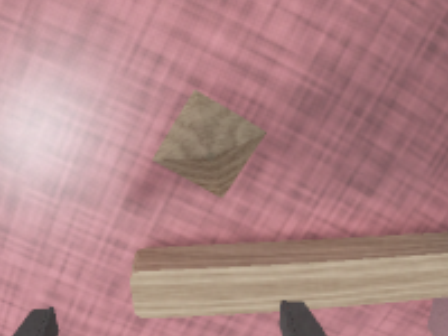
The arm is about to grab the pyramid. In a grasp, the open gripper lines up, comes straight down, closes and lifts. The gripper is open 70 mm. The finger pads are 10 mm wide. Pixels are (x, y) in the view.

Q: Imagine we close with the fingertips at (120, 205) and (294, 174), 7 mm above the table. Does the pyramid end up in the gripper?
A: No.
